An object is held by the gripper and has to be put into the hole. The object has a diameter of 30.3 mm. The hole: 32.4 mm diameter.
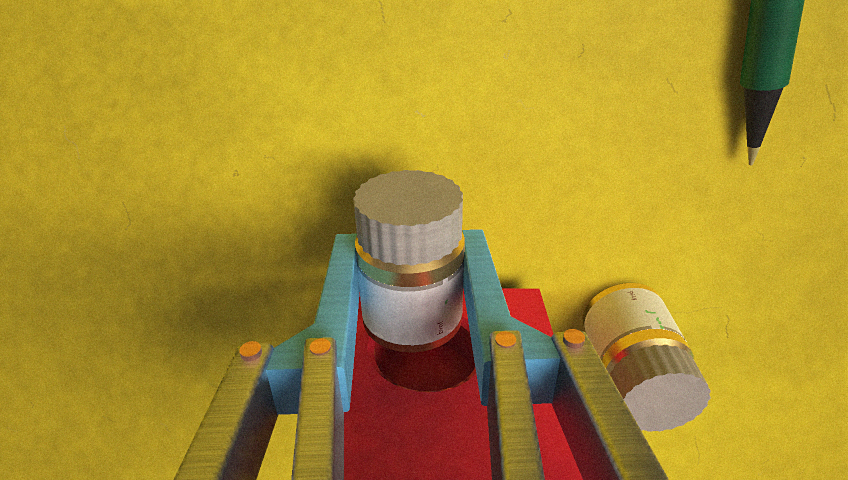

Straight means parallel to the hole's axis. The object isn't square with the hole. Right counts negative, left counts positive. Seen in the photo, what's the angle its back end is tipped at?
2°
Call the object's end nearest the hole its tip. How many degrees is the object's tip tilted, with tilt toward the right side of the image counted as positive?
2°
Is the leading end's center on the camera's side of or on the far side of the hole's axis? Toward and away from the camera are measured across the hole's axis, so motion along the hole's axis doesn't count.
Far side
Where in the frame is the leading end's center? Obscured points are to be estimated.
(412, 320)
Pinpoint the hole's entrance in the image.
(426, 345)
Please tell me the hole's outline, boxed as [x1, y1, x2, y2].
[374, 310, 478, 386]
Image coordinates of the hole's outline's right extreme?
(478, 347)
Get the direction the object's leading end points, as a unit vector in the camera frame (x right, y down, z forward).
[0.01, 0.82, 0.57]
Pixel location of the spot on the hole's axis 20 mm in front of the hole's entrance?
(428, 296)
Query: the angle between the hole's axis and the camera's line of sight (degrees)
45
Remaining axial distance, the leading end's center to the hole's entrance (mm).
7 mm
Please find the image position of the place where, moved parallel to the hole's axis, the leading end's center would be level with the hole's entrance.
(412, 336)
